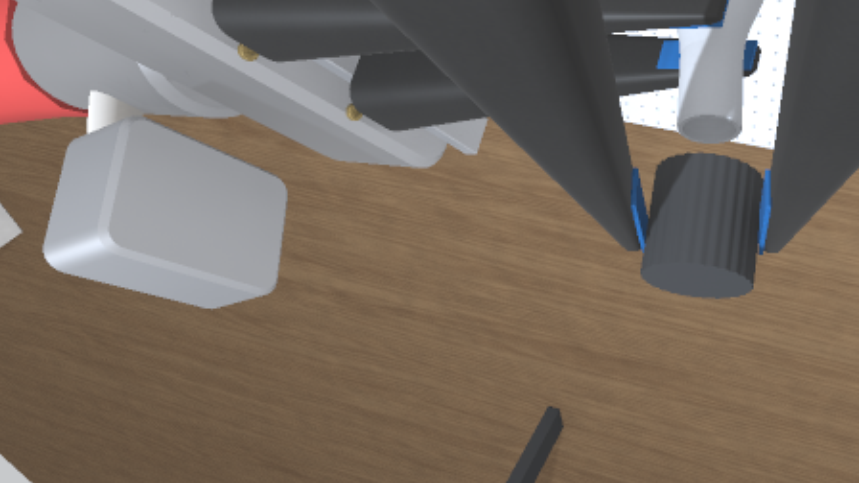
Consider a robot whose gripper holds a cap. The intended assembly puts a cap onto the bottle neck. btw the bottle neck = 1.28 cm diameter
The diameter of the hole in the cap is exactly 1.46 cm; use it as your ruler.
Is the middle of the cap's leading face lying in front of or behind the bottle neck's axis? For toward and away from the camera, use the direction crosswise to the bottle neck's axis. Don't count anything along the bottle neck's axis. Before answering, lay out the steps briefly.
Leading end at [709, 177], bottle neck at [709, 129]
Gap along the axis ≈ 11.5 mm
Pushed straight on, it lands at [711, 122]
Its miss has a component of 7.4 px toward the viewer
Scale that way ≈ 2.37 px/mm
Offset = 7.4 / 2.37 = 3.1 mm
Answer: In front
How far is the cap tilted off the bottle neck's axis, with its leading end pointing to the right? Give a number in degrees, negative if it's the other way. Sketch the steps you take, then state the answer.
Leading end at [709, 177]
20 mm back along its center line: [697, 278]
If it were straight, that would be at [706, 279]
The difference has a component of 9.0 px to the left
At about 5.57 px/mm, that's 9.0 / 5.57 = 1.6 mm
Its rear end leans asin(1.6 / 20) = 5° that way, so its leading end points to the right
Answer: 5
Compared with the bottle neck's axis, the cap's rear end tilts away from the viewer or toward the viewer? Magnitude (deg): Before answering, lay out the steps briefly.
Leading end at [709, 177]
20 mm back along its center line: [697, 278]
If it were straight, that would be at [706, 279]
The difference has a component of 0.7 px toward the viewer
At about 1.55 px/mm, that's 0.7 / 1.55 = 0.5 mm
Its rear end leans asin(0.5 / 20) = 1° that way, so its leading end points away from the viewer
Answer: Toward, 1°
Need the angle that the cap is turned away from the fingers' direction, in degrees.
90°
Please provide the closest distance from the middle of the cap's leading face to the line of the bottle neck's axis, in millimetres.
3.1 mm
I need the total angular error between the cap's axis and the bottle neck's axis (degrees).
5°
